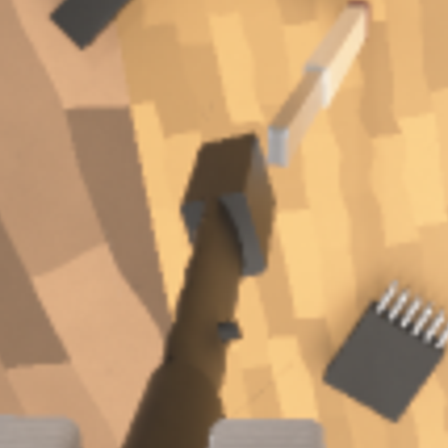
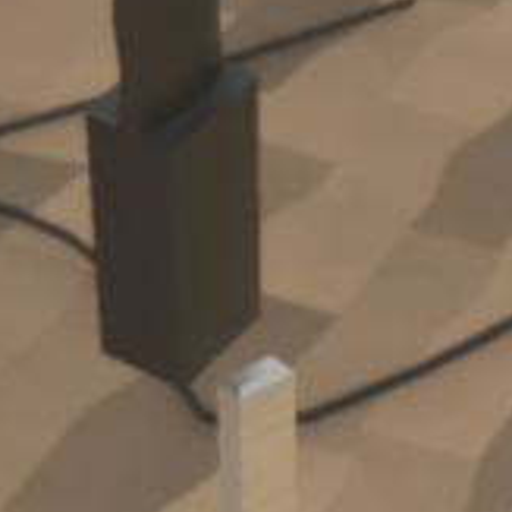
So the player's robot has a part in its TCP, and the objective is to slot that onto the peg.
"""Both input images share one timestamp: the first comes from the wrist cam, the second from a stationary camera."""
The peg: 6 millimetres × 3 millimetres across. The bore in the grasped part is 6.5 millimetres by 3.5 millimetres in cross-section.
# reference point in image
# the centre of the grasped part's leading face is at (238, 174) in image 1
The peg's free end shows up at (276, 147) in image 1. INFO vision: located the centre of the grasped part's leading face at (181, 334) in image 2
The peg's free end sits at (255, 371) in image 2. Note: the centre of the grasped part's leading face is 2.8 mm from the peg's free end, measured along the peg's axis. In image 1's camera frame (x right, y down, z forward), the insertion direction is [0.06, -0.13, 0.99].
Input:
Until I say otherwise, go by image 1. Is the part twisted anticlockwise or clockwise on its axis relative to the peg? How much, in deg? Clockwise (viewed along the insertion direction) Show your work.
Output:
Across its leading end, its midline runs from (209, 180) to (267, 168)
Matched to the peg, that would run from (208, 172) to (267, 175)
So it's rolled about 16° anticlockwise
Final answer: anticlockwise, 16°

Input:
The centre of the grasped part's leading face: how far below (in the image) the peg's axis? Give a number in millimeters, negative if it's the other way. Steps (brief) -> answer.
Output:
Leading end at (238, 174), peg at (276, 147)
Gap along the axis ≈ 2.8 mm
Pushed straight on, it lands at (241, 169)
Its miss has a component of 22.7 px toward the bottom of the picture
Scale that way ≈ 6.53 px/mm
Offset = 22.7 / 6.53 = 3.5 mm
Final answer: 3.5

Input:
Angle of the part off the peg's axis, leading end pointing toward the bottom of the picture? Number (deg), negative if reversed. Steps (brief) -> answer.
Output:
Leading end at (238, 174)
50 mm back along its center line: (203, 326)
If it were straight, that would be at (157, 291)
The difference has a component of 33.9 px toward the bottom of the picture
At about 8.31 px/mm, that's 33.9 / 8.31 = 4.1 mm
Its tail end leans asin(4.1 / 50) = 5° that way, so its leading end points toward the top of the picture
Final answer: -5

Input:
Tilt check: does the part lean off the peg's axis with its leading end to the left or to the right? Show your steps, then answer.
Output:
Leading end at (238, 174)
50 mm back along its center line: (203, 326)
If it were straight, that would be at (157, 291)
The difference has a component of 44.0 px to the right
At about 8.71 px/mm, that's 44.0 / 8.71 = 5.1 mm
Its tail end leans asin(5.1 / 50) = 6° that way, so its leading end points to the left
Final answer: left

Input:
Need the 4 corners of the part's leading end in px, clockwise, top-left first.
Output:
(198, 143), (256, 130), (277, 204), (219, 217)

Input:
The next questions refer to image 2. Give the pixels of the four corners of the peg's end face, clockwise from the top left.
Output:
(226, 377), (270, 356), (284, 365), (240, 386)

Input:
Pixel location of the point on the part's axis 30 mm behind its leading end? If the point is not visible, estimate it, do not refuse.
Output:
(170, 36)

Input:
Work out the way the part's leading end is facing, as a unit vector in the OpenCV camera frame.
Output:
[-0.01, 0.75, 0.66]

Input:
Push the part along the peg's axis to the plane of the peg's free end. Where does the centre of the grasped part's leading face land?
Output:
(182, 361)

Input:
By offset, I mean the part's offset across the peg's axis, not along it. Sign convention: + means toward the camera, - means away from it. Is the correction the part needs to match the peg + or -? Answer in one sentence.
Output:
The correction is +.

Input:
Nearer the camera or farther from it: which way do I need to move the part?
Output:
Nearer the camera.
